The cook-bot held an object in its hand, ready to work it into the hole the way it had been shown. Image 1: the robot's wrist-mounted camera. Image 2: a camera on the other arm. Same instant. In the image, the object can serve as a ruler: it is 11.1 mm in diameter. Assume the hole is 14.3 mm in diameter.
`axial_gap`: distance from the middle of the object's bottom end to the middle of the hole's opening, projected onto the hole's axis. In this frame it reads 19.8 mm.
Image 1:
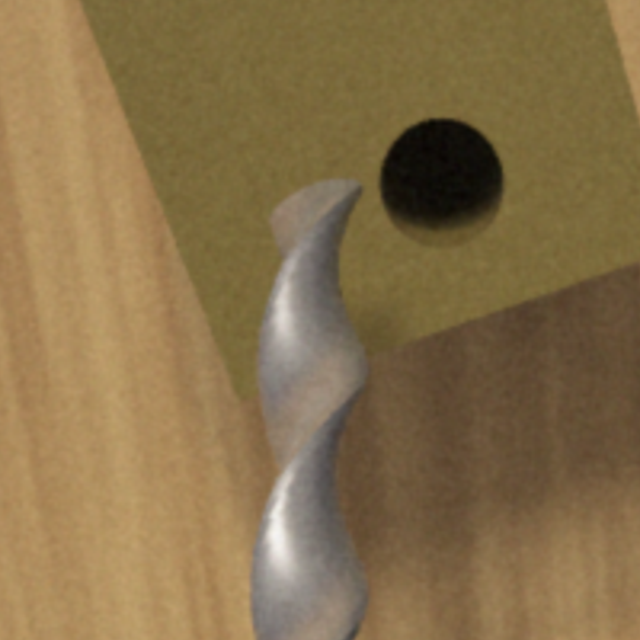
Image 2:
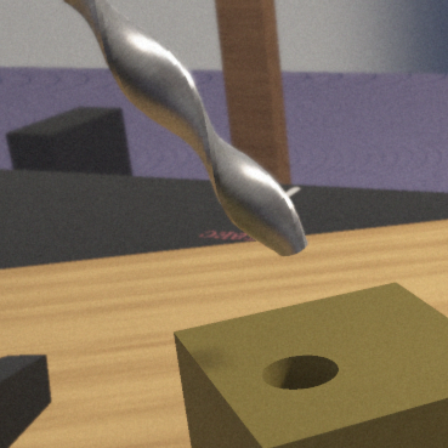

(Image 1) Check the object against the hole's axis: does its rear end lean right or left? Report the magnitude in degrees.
1° right
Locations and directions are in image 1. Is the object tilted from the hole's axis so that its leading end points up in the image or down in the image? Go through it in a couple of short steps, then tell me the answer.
Leading end at (316, 205)
50 mm back along its center line: (310, 585)
If it were straight, that would be at (277, 303)
The difference has a component of 305.6 px down in the image
At about 11.34 px/mm, that's 305.6 / 11.34 = 26.9 mm
Its rear end leans asin(26.9 / 50) = 33° that way, so its leading end points up in the image
Answer: Up
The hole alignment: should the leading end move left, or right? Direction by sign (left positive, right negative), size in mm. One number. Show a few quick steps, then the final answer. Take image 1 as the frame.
Leading end at (316, 205), hole at (441, 184)
Gap along the axis ≈ 19.8 mm
Pushed straight in, it lands at (327, 176)
Its miss has a component of 114.4 px left
Scale that way ≈ 8.76 px/mm
Offset = 114.4 / 8.76 = 13.1 mm
Answer: -13.1
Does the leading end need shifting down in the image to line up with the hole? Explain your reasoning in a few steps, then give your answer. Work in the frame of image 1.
Leading end at (316, 205), hole at (441, 184)
Gap along the axis ≈ 19.8 mm
Pushed straight in, it lands at (327, 176)
Its miss has a component of 7.4 px up in the image
Scale that way ≈ 9.23 px/mm
Offset = 7.4 / 9.23 = 0.8 mm
Answer: Yes
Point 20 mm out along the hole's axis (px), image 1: (440, 213)
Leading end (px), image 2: (292, 247)
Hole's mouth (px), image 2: (300, 371)
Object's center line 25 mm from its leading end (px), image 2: (205, 142)
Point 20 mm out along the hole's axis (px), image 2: (290, 270)
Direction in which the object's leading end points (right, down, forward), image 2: [0.56, 0.70, 0.44]
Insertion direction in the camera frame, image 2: [0.04, 0.90, 0.43]
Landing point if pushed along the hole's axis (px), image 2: (301, 342)
